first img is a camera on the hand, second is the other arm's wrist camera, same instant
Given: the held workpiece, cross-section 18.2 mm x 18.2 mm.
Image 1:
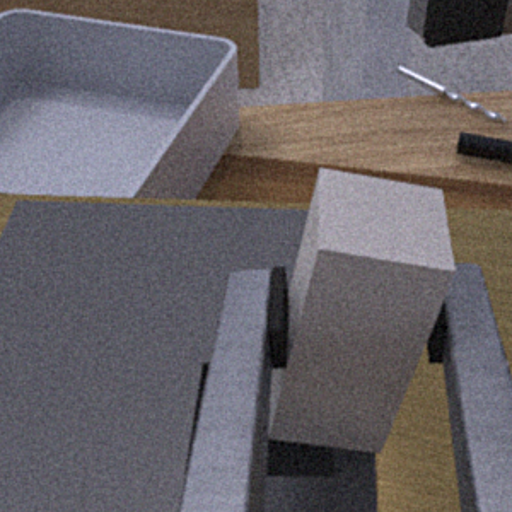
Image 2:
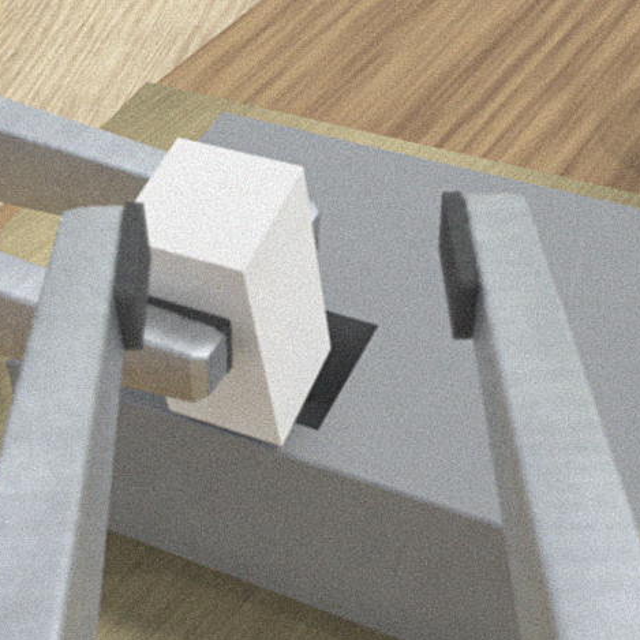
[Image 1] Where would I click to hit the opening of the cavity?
[266, 416]

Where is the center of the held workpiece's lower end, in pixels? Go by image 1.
[325, 402]

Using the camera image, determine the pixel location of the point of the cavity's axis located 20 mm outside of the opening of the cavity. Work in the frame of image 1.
[265, 331]

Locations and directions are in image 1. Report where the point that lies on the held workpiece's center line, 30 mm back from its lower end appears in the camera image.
[368, 267]

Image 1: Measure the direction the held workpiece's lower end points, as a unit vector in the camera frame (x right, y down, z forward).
[-0.22, 0.73, 0.65]

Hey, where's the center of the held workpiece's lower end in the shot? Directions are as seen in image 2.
[251, 378]

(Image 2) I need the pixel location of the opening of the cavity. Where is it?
[278, 354]

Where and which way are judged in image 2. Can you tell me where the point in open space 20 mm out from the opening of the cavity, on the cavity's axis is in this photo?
[272, 257]

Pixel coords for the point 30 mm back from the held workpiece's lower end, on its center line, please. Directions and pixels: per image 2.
[220, 248]

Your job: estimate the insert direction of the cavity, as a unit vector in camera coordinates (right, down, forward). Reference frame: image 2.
[0.04, 0.77, 0.64]

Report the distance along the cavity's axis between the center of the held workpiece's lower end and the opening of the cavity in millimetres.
4 mm

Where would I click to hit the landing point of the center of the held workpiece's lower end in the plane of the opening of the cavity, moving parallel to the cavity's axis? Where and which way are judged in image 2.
[252, 396]

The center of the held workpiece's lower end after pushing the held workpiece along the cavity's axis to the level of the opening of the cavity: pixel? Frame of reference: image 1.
[324, 417]

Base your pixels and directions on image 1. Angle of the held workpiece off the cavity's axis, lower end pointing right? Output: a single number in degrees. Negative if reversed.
-10

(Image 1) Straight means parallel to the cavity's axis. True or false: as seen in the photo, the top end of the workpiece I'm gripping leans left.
False

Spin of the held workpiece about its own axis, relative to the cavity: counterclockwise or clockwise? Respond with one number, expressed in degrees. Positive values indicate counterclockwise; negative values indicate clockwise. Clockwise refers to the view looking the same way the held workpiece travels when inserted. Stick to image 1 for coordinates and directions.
0

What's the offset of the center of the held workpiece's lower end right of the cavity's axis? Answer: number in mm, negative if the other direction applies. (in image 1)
10
